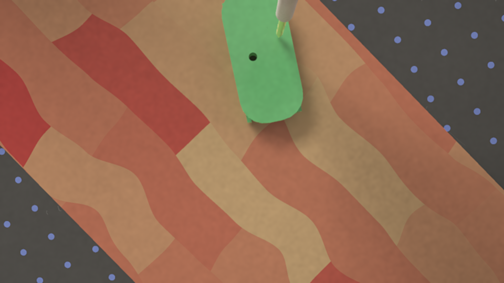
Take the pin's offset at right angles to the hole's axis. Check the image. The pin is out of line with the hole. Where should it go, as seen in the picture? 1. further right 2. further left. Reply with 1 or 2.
2
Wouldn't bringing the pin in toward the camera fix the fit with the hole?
Yes
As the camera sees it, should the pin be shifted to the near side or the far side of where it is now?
the near side
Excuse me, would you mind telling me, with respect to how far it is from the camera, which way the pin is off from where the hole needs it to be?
Too far from the camera
